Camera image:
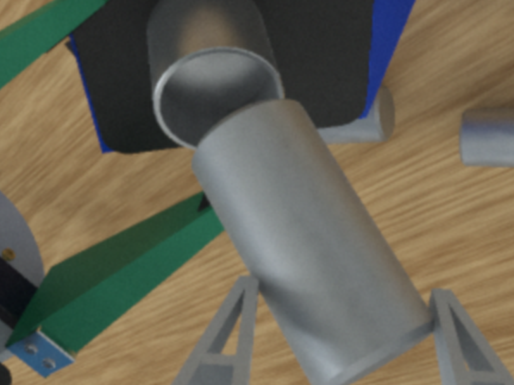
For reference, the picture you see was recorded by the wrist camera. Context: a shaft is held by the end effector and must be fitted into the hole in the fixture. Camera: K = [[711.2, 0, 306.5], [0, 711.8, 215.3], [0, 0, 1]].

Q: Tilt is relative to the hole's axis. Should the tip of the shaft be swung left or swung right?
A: It should be swung right.
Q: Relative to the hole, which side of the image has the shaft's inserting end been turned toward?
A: Left
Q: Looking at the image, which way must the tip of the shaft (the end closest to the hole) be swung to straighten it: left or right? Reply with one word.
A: right
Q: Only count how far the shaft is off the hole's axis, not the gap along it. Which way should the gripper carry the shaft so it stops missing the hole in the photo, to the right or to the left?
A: It should carry it to the left.
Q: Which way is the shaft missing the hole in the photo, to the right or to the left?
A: It's missing it to the right.
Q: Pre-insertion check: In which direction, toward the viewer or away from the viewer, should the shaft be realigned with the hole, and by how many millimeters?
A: Away from the viewer, 1.9 mm
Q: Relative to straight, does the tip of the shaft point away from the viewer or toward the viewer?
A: toward
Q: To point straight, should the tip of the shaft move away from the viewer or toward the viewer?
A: away
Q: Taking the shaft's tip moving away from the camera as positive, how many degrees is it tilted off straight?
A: -24°
